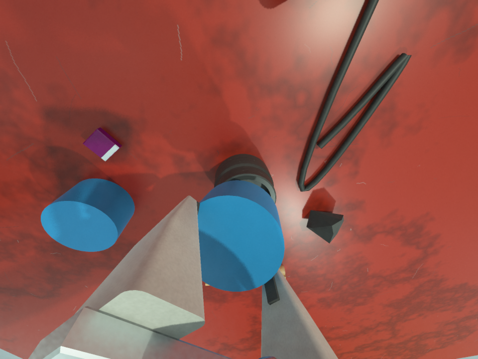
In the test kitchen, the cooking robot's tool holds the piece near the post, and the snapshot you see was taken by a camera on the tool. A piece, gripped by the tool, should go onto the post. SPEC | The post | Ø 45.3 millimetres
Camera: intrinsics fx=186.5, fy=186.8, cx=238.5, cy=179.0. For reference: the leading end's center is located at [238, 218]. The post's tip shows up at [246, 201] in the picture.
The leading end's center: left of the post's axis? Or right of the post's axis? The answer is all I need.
left
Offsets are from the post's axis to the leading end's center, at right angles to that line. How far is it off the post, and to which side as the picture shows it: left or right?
6.7 mm to the left
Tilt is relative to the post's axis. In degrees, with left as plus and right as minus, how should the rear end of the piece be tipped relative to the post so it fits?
-8°
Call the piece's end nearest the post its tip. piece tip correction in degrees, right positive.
-8
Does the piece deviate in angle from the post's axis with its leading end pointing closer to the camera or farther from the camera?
farther
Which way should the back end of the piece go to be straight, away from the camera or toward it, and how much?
Away from the camera, 18 degrees.
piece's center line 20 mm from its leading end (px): [233, 234]
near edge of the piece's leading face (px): [235, 180]
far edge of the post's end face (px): [248, 223]
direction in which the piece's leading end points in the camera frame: [0.12, -0.21, 0.97]
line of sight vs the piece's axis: 25°
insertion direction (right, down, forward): [-0.07, -0.49, 0.87]
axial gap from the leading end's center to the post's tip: 1.79 cm
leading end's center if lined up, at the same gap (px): [248, 218]
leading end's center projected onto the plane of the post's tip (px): [236, 202]
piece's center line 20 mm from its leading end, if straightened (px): [240, 243]
